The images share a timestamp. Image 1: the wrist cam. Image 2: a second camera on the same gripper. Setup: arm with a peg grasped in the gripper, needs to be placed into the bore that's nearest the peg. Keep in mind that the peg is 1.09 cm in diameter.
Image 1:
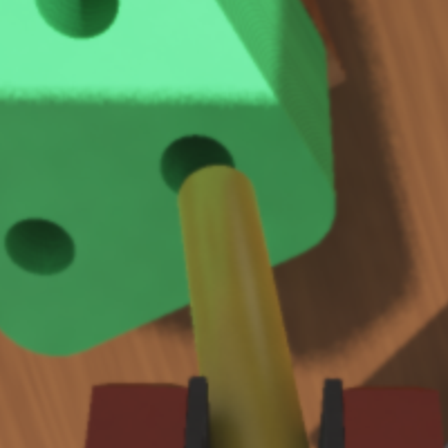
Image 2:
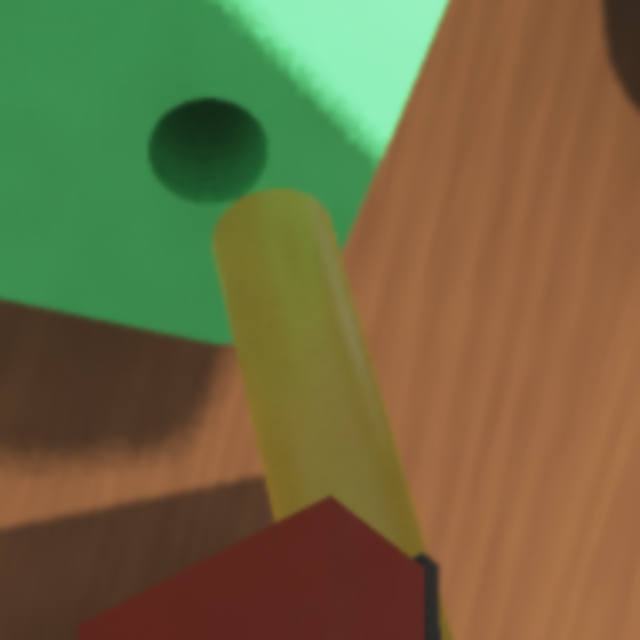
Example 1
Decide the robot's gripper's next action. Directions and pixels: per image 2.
Swing the peg's back end 5° left and 6° toward the camera, pivoting on its tip. Move the peg 4.9 mm left and 0.8 mm toward the camera. Then slide it straight in.
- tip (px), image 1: (216, 199)
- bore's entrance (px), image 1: (197, 168)
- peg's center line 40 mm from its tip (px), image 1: (250, 398)
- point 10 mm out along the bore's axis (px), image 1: (193, 206)
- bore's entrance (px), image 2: (208, 152)
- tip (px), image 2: (272, 237)
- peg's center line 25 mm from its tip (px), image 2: (326, 445)
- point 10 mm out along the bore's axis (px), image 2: (214, 215)
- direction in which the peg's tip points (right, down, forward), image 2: [-0.21, -0.81, 0.55]
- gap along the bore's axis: 13.2 mm
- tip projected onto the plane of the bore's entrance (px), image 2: (261, 154)
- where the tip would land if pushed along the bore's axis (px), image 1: (220, 148)
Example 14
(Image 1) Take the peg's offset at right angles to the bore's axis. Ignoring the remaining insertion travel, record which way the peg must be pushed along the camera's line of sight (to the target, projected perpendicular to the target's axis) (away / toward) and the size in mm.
Away, 3.8 mm
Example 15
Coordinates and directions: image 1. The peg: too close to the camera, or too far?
Too close
